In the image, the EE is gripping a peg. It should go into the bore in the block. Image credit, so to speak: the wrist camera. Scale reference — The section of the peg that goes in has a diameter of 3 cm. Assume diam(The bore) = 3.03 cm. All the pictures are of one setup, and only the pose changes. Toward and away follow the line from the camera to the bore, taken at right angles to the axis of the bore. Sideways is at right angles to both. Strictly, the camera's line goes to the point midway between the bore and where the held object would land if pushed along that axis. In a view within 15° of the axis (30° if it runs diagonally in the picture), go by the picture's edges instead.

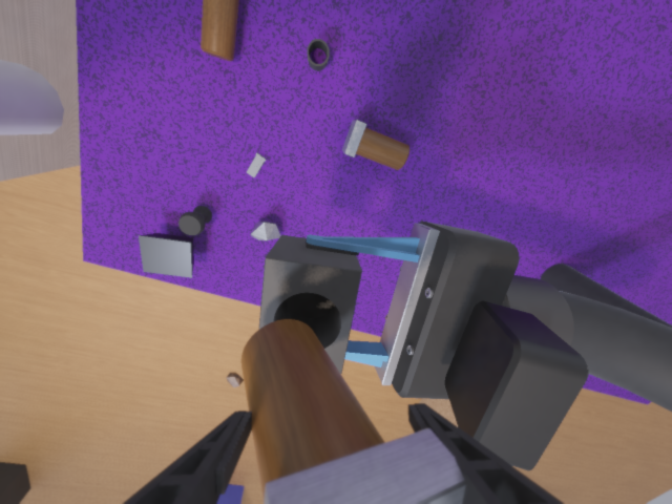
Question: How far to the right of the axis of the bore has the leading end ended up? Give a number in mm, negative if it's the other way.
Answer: -9.2

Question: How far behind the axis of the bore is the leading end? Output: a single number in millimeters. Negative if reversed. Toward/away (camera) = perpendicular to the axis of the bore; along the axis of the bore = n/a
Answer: +5.8

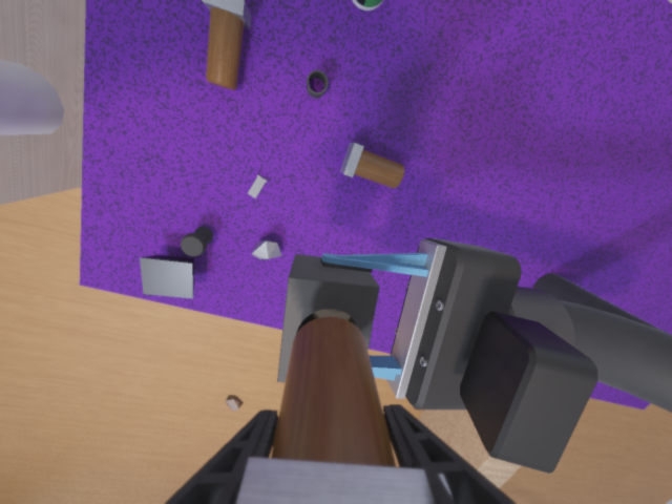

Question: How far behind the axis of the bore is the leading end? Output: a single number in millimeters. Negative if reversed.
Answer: -4.4

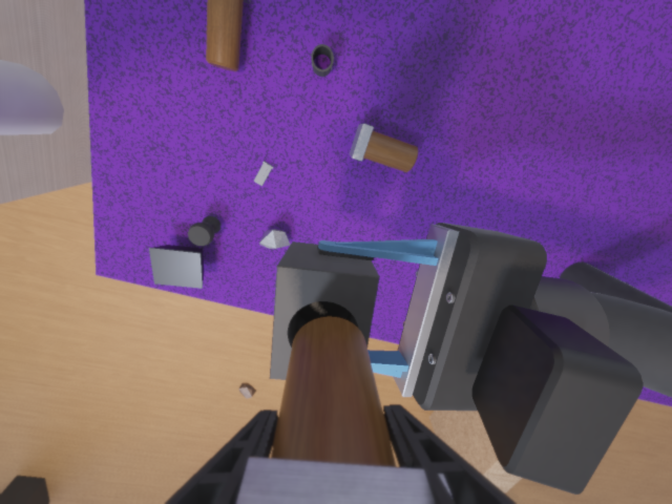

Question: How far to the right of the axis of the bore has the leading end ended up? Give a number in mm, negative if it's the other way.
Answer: +2.6

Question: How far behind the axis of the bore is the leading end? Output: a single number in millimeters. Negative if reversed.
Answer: +3.3

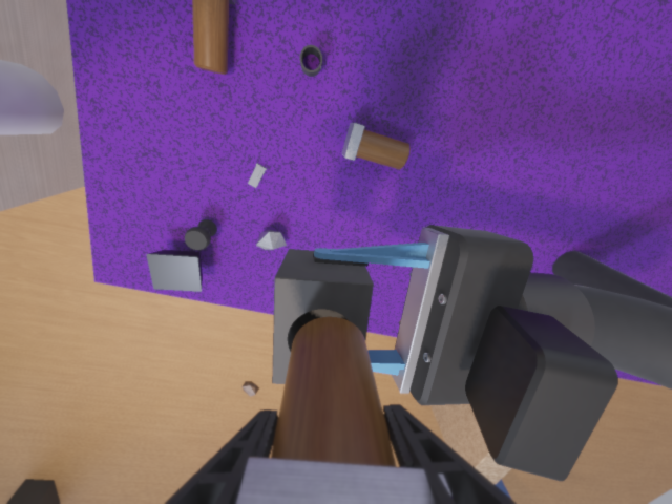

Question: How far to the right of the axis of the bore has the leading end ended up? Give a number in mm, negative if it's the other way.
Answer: +3.2

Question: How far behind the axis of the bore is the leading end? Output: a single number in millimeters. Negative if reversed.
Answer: -2.1

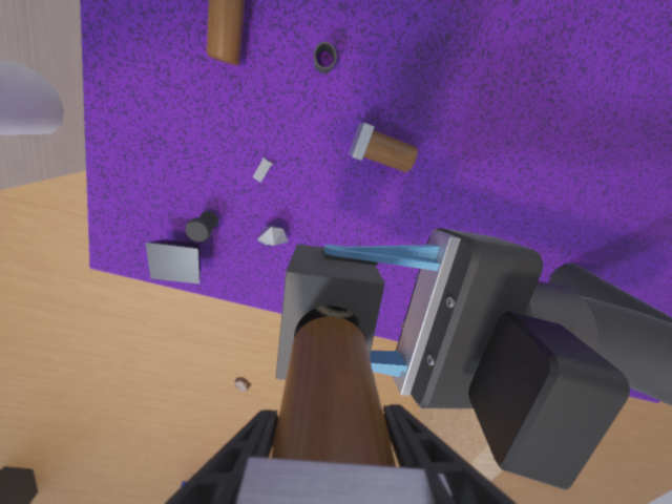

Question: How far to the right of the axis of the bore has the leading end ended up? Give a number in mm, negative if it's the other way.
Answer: 0.0

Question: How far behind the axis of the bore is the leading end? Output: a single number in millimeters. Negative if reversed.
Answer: 0.0

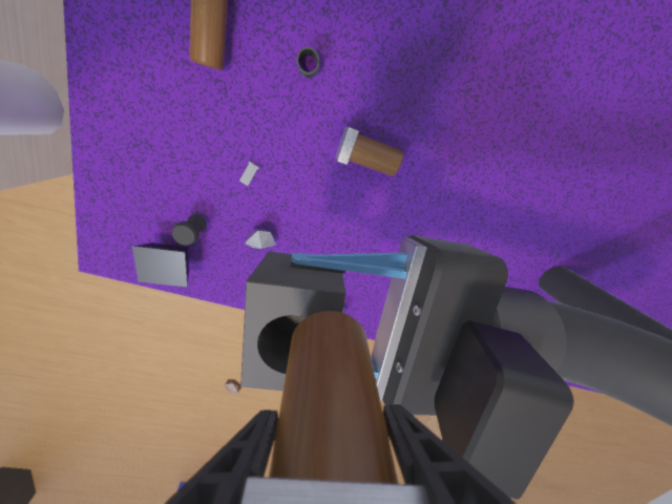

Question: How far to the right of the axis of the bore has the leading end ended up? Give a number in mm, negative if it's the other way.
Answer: +15.4

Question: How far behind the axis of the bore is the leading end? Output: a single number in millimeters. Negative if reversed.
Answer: -9.3

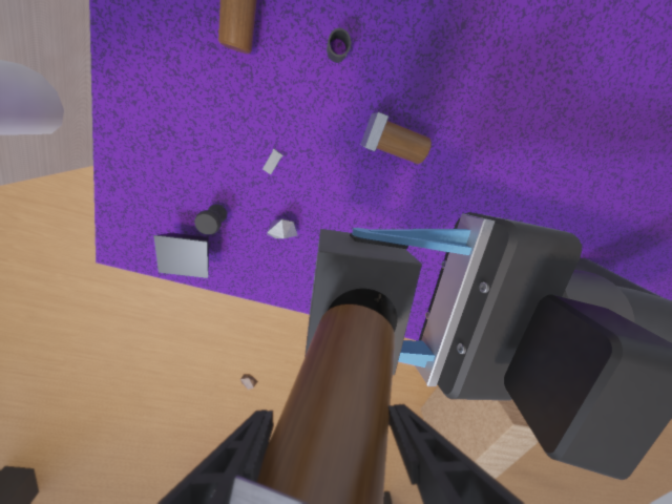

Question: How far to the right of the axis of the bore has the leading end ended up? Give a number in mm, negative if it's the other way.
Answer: -2.6

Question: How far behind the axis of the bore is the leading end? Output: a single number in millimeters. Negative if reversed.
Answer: +0.2

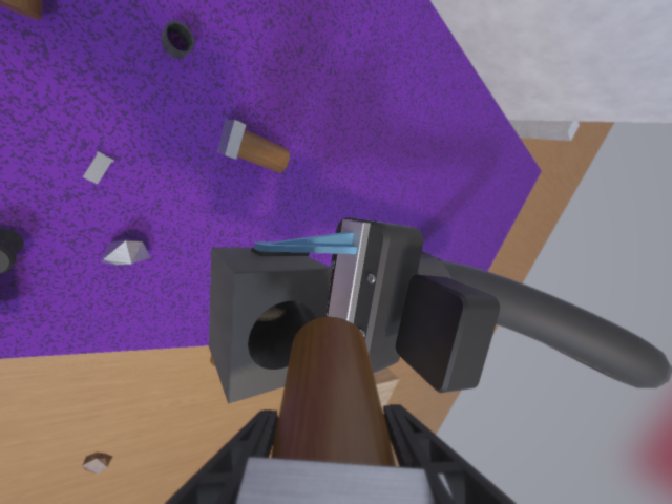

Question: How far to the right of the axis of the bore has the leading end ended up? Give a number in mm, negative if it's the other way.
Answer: +9.4

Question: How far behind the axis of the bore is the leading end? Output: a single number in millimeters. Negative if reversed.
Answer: +11.7
